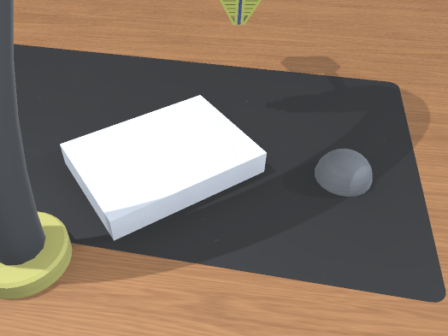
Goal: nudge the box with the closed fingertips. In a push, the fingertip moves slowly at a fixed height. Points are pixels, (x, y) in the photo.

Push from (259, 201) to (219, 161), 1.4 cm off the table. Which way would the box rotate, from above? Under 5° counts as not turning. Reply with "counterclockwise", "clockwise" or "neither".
counterclockwise
